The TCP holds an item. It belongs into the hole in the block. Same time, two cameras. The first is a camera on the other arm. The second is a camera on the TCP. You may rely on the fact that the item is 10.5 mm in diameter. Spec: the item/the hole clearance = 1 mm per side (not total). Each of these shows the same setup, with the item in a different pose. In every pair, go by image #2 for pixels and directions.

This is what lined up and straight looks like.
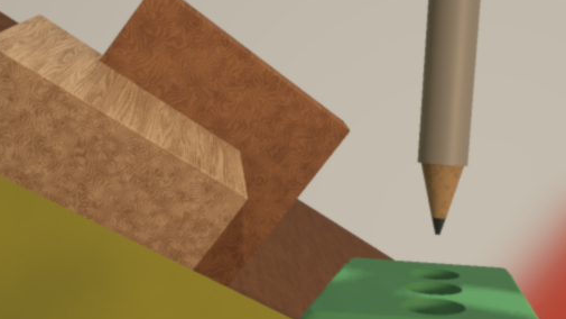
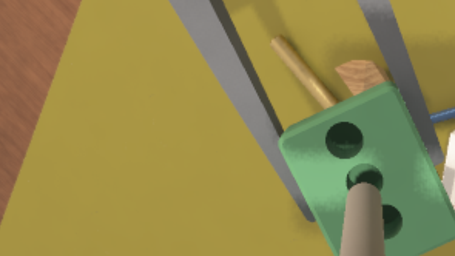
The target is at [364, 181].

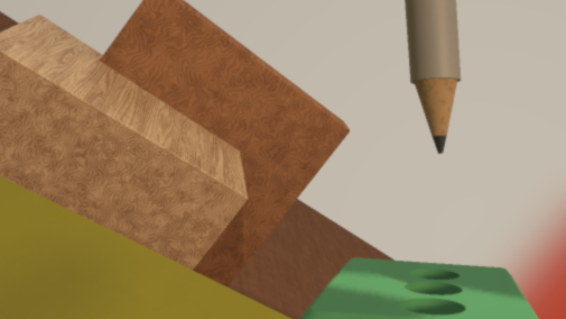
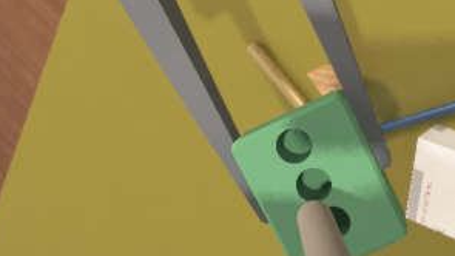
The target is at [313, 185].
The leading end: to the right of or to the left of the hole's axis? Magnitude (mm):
1.3 mm right

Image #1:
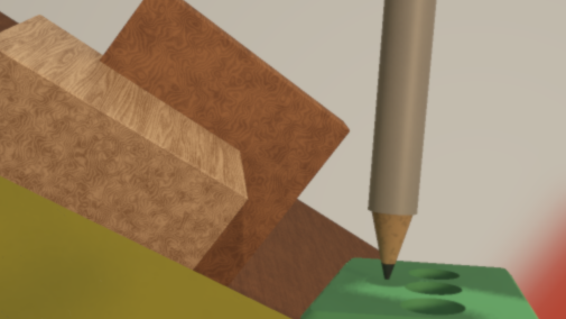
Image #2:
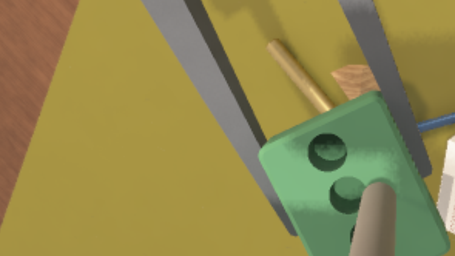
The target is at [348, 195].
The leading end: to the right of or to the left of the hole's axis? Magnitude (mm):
10.3 mm right
